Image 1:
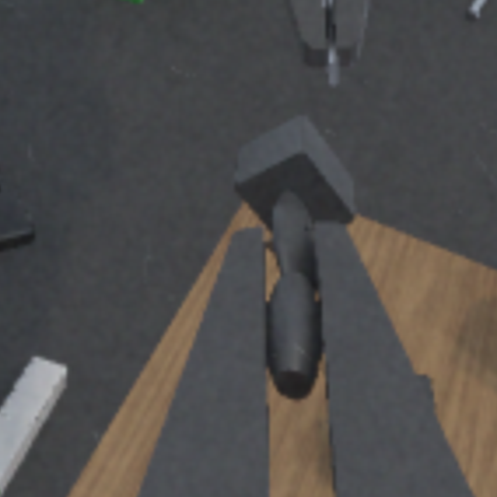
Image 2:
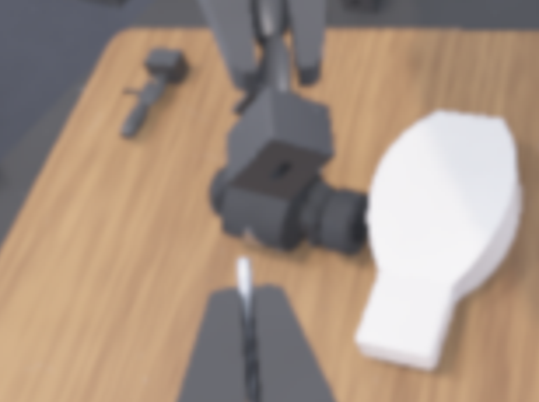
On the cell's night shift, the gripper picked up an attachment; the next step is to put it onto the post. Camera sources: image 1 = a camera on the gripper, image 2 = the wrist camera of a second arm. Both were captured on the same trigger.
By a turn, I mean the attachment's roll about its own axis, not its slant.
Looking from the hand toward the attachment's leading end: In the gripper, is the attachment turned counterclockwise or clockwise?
Counterclockwise
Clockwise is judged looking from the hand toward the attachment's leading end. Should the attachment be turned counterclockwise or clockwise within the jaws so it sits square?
Clockwise
